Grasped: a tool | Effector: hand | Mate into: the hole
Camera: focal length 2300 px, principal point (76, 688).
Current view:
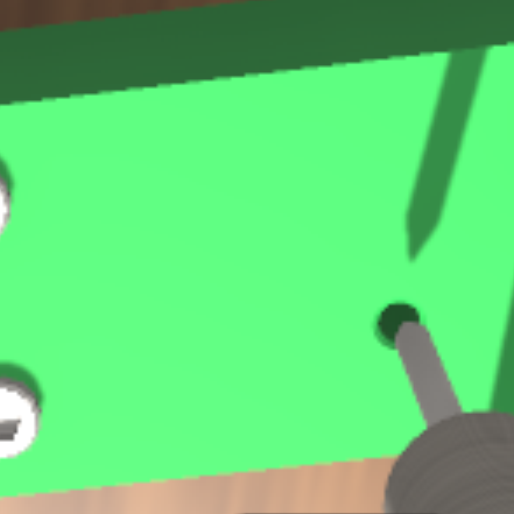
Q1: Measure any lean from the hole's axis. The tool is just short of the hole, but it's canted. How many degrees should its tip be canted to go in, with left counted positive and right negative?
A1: -2°

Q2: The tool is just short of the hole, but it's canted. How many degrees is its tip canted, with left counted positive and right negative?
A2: +2°

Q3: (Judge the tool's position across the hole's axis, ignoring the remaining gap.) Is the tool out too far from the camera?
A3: No

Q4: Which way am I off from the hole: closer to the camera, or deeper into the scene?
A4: Closer to the camera.
